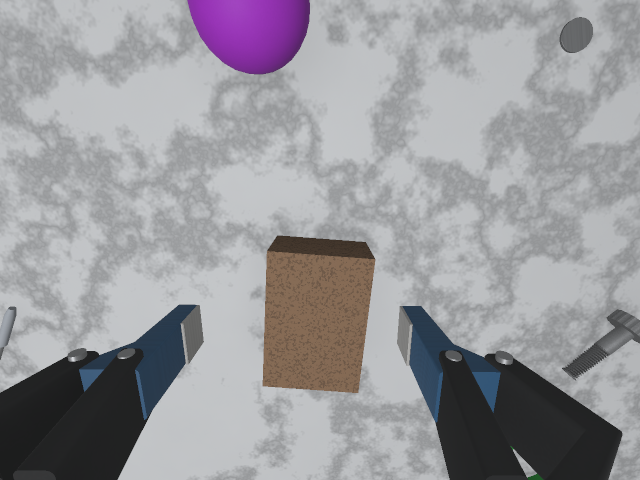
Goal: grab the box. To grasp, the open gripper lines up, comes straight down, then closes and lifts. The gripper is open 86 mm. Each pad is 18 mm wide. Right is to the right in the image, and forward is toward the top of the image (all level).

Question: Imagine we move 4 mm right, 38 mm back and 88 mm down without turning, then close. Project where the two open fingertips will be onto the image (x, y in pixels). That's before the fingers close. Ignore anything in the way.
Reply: [258, 307] and [371, 307]

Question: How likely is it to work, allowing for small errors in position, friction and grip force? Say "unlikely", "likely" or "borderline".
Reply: likely

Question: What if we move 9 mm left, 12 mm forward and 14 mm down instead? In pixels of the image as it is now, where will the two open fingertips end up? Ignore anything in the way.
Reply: [191, 284] and [372, 285]

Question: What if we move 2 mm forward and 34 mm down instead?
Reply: [226, 287] and [383, 288]

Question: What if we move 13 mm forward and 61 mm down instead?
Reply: [238, 254] and [375, 255]

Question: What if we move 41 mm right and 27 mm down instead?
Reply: [300, 296] and [463, 297]

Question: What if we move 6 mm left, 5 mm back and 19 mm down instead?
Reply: [205, 312] and [375, 313]

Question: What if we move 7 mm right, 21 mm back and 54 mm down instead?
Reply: [250, 308] and [386, 309]

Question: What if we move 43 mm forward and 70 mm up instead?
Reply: [12, 310] and [519, 313]
